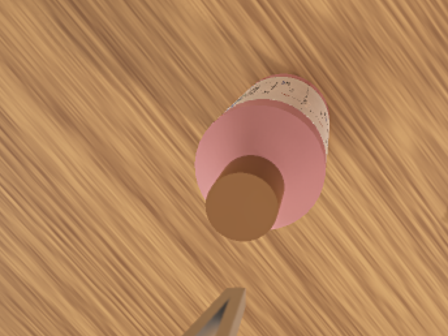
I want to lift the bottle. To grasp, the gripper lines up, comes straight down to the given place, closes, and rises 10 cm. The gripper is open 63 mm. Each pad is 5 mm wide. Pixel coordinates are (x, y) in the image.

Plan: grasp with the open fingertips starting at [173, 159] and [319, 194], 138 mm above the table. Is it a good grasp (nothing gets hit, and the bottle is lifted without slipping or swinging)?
Yes
